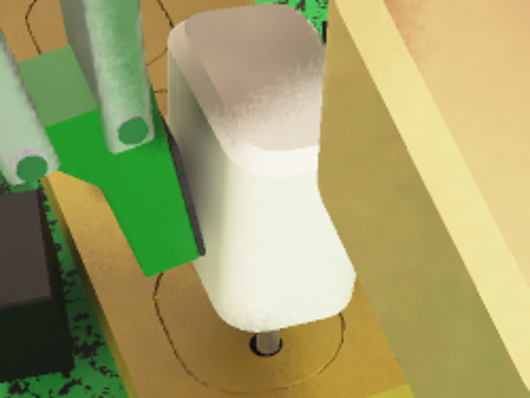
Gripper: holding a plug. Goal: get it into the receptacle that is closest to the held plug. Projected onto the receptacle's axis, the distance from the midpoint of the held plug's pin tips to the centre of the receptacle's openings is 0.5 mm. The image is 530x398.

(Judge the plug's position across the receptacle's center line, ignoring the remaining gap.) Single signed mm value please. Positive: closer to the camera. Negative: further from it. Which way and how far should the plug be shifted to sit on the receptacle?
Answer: -1
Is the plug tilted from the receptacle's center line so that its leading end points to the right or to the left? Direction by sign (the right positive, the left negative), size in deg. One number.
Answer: -7
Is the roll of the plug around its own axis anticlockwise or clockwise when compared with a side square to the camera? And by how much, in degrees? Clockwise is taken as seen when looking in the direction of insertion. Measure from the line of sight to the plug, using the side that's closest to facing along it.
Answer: Anticlockwise, 25°
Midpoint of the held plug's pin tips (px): (249, 311)
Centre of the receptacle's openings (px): (247, 309)
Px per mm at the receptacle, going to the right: 5.1
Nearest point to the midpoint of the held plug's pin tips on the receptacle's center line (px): (247, 307)
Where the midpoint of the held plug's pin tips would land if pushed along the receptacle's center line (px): (249, 313)
